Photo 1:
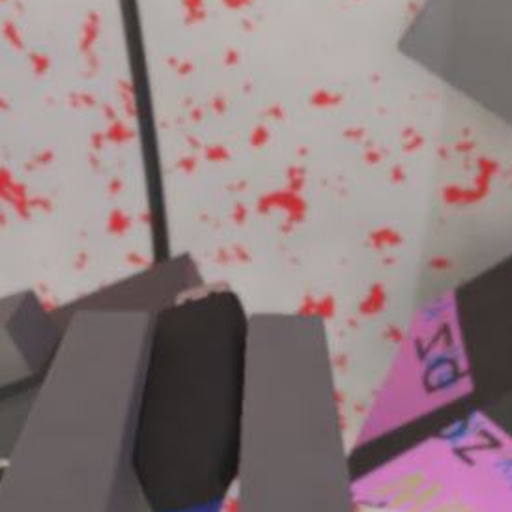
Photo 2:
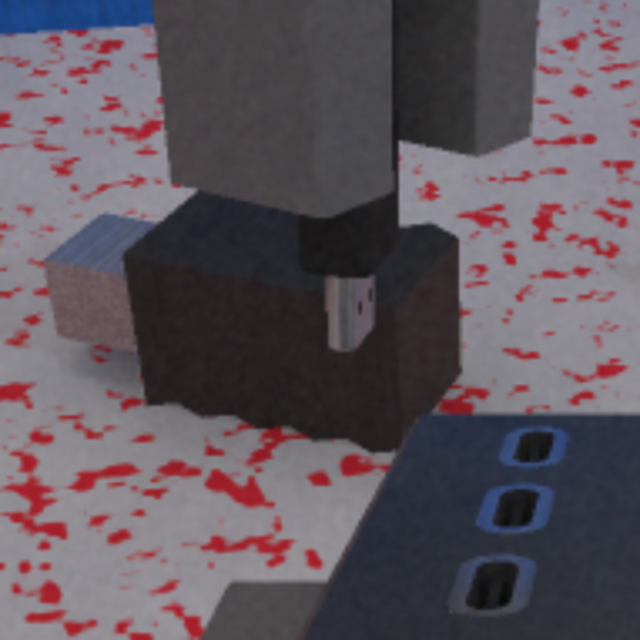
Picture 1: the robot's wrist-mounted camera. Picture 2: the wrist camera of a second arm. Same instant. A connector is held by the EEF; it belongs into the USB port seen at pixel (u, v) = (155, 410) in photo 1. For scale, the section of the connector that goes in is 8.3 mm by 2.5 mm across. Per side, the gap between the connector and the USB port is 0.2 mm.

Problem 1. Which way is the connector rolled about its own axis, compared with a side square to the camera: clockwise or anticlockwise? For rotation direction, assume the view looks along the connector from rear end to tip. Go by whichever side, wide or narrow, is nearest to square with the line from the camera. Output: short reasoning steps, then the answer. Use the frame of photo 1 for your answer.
Across its tip, its midline runs from [178, 300] to [230, 284]
Square to the camera, that would run from [176, 289] to [232, 295]
So it's rolled about 26° anticlockwise
Answer: anticlockwise

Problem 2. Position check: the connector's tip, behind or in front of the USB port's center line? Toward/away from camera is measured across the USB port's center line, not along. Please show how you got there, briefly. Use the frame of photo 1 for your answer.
Photo 1: tip at [204, 292], USB port at [155, 410]
Photo 2: tip at [351, 337], USB port at [534, 447]
Let g be the gap along the axis, d the offset away from photo 1's camera, and s the offset to the right in photo 1
s ≈ 6.5 mm
In photo 1 it looks -17.8 mm out along the axis: 0.49 g + 0.87 d - 0.04 s = -17.8
In photo 2 it looks 9.9 mm out along the axis: 0.96 g - 0.16 d + 0.24 s = 9.9
Solving: g = 4.9 mm, d = -22.9 mm
Answer: in front

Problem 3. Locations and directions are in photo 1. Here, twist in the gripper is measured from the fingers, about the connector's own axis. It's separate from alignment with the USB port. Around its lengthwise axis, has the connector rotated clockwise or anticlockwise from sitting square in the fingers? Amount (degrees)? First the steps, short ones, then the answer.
Across its tip, its midline runs from [178, 300] to [230, 284]
Square in the fingers, that would run from [176, 292] to [232, 292]
So it's rolled about 19° anticlockwise
Answer: 19° anticlockwise

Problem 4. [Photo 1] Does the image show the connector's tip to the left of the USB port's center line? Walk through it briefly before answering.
Tip at [204, 292], USB port at [155, 410]
Gap along the axis ≈ 4.9 mm
Pushed straight in, it lands at [204, 280]
Its miss has a component of 42.3 px to the right
Scale that way ≈ 6.47 px/mm
Offset = 42.3 / 6.47 = 6.5 mm
Answer: no

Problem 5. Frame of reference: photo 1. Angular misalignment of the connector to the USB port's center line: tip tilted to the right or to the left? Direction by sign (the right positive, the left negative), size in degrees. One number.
+2

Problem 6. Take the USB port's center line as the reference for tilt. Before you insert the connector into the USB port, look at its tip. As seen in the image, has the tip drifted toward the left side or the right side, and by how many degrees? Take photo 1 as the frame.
The right side, 2 degrees

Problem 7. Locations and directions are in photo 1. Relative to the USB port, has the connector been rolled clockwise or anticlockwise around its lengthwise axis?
clockwise

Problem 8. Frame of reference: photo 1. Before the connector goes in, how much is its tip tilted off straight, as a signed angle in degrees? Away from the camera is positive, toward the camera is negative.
-6°

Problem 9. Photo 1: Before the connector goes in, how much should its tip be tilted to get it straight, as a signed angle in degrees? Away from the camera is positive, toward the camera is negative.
+6°
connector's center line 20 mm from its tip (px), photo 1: [197, 367]
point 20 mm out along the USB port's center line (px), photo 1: [148, 480]
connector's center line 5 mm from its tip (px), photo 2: [350, 280]
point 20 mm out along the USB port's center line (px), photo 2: [523, 188]
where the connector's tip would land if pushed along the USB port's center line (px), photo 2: [356, 392]
